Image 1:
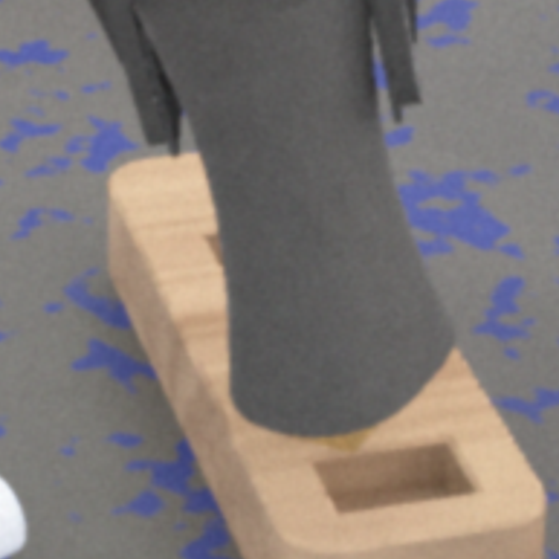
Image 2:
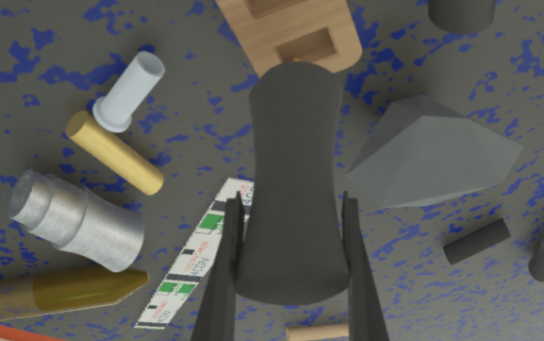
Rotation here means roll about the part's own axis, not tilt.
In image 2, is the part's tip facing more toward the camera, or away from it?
away
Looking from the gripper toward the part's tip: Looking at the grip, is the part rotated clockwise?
yes
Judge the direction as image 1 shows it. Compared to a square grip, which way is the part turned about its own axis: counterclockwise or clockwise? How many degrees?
clockwise, 32 degrees
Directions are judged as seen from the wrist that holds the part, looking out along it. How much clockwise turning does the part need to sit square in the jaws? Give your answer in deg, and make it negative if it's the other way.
-32
